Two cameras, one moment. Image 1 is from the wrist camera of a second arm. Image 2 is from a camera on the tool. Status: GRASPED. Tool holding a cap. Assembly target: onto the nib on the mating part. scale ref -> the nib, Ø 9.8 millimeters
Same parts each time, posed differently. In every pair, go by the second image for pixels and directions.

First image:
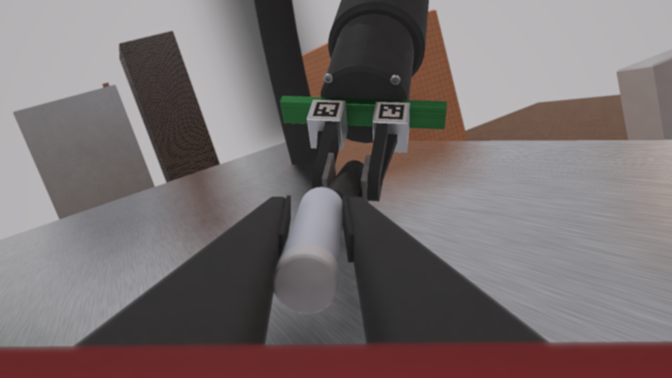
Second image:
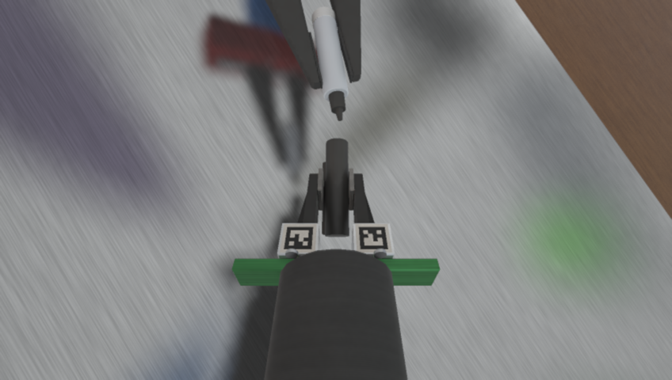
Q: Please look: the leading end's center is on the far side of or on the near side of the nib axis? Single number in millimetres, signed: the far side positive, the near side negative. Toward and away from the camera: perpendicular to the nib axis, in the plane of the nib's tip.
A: 7.7
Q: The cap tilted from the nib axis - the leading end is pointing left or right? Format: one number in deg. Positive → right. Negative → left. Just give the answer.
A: 8
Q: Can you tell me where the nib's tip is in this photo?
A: (340, 119)
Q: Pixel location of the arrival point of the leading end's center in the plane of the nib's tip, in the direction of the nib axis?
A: (334, 127)

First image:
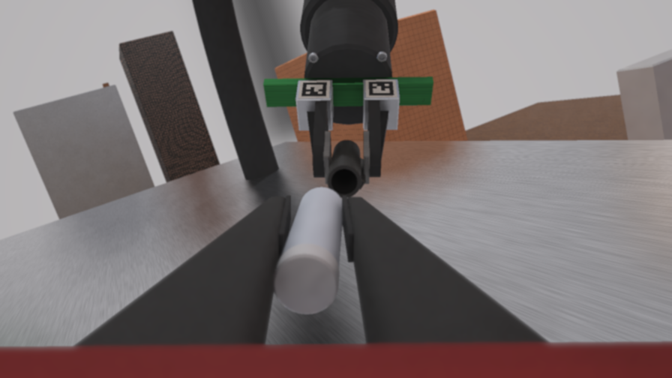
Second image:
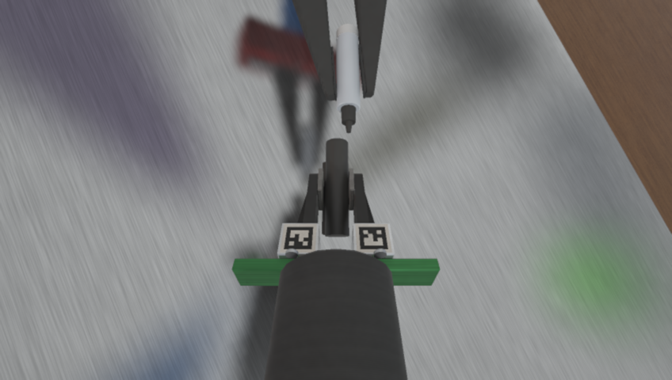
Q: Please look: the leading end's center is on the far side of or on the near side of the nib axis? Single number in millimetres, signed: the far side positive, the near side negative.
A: -2.9
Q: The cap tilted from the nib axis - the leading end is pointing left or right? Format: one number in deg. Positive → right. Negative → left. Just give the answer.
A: 0
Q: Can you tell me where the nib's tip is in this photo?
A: (348, 132)
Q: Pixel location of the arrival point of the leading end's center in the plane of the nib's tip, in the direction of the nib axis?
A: (337, 130)
